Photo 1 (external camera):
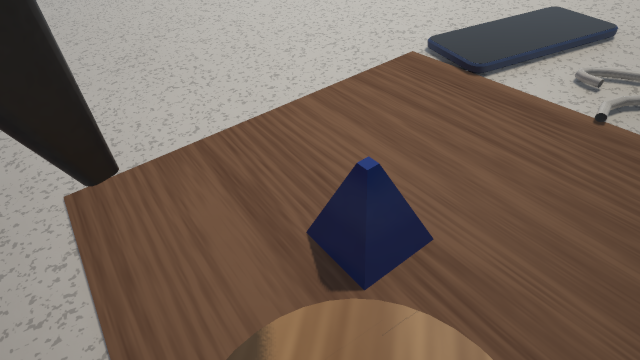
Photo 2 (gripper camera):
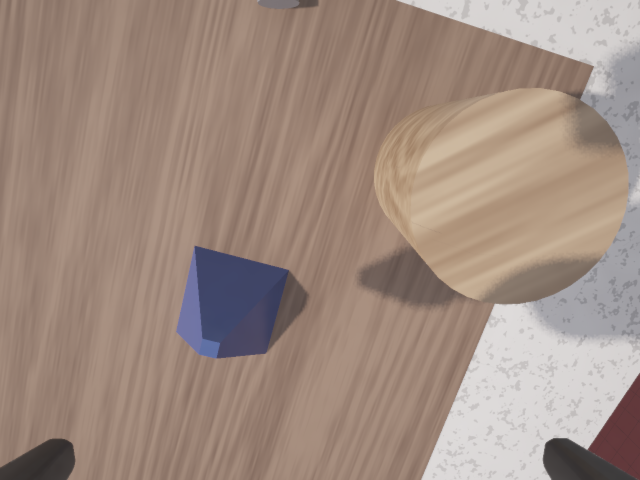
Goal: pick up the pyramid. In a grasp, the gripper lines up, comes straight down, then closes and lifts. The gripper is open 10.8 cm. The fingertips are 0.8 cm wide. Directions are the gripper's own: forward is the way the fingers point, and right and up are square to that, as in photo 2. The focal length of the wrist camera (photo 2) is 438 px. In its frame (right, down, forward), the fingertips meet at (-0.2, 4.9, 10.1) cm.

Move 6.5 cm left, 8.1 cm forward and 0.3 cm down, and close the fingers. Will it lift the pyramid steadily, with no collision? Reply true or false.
true

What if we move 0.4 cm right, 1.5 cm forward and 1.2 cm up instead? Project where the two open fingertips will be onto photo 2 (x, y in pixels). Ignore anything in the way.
(117, 369) and (537, 369)

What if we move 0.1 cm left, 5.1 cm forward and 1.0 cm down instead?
(152, 371) and (462, 371)
